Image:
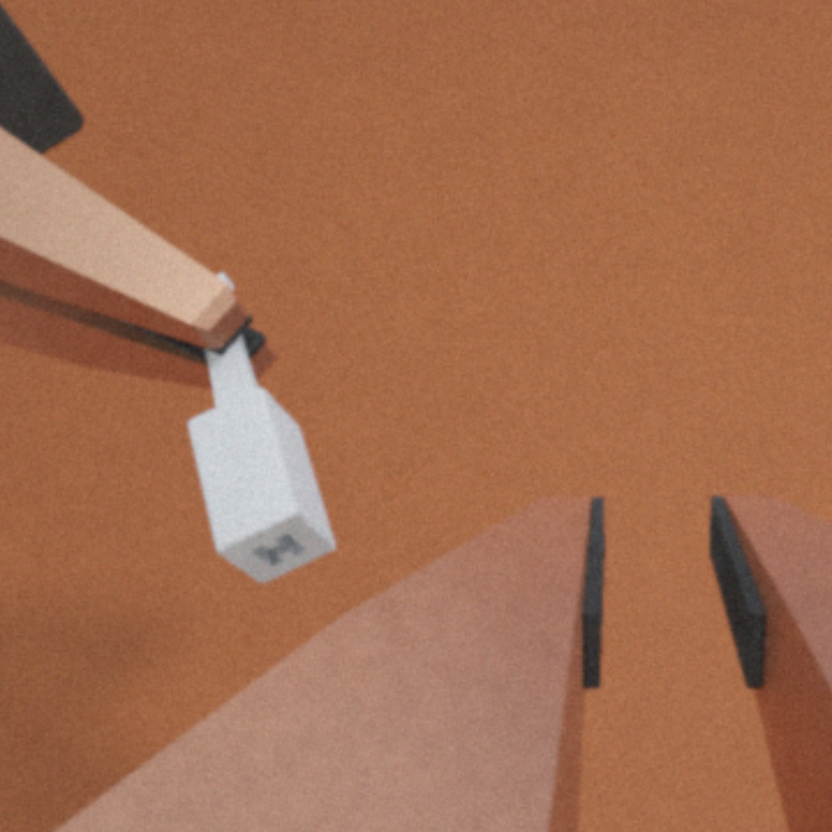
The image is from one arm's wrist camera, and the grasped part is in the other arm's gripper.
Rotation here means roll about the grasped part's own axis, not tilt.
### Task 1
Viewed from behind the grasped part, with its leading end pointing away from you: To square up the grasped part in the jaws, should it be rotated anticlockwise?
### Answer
Yes

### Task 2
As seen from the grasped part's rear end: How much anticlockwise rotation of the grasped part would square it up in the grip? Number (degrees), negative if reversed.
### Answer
5
